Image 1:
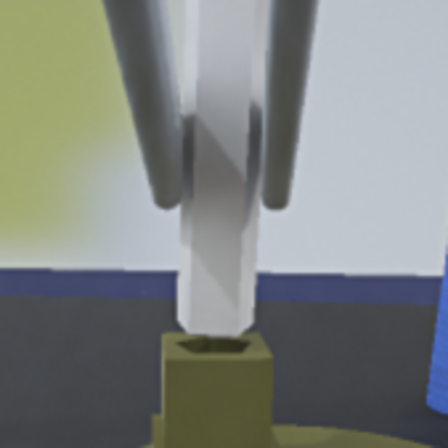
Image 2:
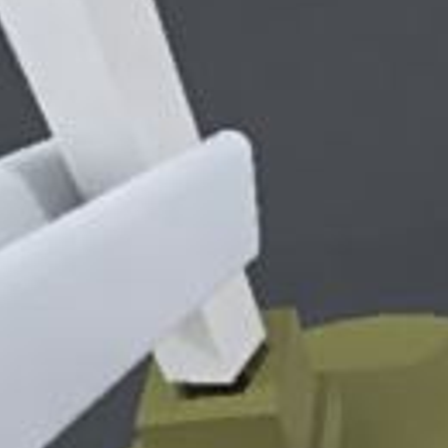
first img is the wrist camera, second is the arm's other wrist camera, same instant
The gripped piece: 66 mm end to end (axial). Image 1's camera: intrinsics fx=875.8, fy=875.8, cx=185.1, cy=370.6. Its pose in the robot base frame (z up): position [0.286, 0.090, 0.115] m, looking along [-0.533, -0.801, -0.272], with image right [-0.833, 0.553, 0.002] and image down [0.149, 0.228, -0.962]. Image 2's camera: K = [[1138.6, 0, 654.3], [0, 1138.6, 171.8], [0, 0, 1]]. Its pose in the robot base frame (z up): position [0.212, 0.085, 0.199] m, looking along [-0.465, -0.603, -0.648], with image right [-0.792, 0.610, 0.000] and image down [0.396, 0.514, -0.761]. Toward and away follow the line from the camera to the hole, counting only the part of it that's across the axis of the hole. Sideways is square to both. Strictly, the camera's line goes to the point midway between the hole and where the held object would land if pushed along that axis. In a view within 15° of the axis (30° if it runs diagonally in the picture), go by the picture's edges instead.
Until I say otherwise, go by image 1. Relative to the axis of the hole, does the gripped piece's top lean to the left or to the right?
Right
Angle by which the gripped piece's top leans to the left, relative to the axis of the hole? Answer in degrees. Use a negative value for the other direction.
-2
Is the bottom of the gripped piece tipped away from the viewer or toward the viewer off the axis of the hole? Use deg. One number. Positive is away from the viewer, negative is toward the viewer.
+4
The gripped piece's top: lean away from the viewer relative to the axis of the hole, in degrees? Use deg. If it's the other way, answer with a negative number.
-4
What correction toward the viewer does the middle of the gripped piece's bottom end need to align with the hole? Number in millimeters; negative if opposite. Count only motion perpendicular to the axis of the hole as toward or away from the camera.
0.0
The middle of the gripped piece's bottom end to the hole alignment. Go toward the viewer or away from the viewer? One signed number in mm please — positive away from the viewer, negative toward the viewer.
0.0
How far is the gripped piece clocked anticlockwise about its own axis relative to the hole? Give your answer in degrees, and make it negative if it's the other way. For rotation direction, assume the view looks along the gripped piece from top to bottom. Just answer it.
-7
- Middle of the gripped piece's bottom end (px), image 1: (214,329)
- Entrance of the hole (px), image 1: (214,345)
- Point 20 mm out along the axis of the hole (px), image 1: (215,232)
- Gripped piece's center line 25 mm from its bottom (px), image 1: (220,186)
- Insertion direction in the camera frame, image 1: [0.00, 0.96, 0.27]
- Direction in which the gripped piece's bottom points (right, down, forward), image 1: [-0.03, 0.94, 0.34]
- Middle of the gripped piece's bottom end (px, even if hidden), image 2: (212,349)
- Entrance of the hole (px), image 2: (218,363)
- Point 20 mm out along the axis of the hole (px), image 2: (179,260)
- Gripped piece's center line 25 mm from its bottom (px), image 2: (162,225)
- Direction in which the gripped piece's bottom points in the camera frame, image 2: [-0.03, 0.71, 0.70]
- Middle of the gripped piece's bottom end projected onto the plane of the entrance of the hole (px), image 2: (217,363)
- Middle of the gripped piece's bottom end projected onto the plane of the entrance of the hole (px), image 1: (214,345)
